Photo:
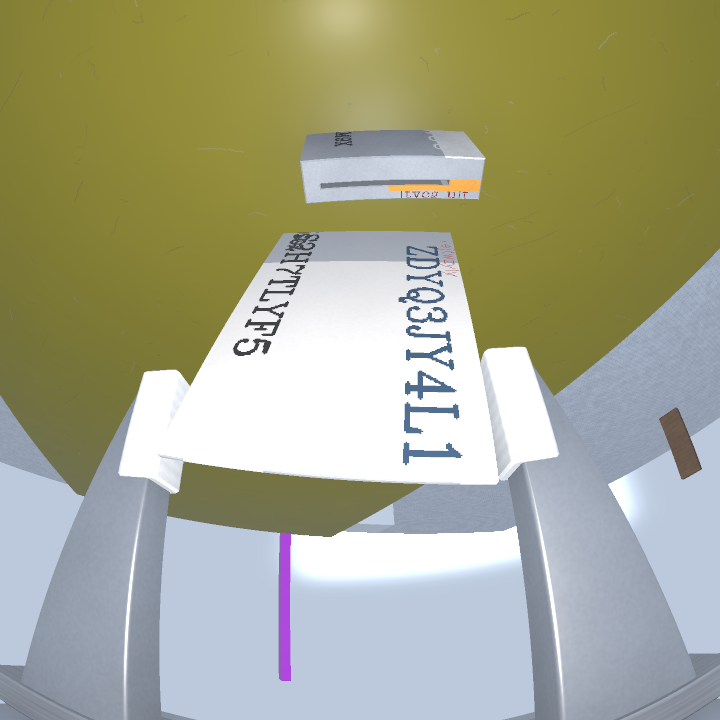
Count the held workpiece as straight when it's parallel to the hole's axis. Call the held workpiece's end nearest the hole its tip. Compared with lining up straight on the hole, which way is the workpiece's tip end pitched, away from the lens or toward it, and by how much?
Away from the lens, 11°
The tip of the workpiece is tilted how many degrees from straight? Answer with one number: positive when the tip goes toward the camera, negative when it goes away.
-11°
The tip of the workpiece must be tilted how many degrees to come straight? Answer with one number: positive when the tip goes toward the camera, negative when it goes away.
+11°
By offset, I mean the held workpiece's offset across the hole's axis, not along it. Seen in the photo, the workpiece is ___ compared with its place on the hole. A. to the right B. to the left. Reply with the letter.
B
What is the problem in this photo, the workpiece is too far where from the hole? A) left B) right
A
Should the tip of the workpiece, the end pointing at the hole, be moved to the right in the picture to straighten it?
No
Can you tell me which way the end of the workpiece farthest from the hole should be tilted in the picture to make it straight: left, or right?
Right
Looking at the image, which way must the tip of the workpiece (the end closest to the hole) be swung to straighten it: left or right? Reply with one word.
left
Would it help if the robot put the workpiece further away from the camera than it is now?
Yes
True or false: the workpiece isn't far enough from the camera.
True
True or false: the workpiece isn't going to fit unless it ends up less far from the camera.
False
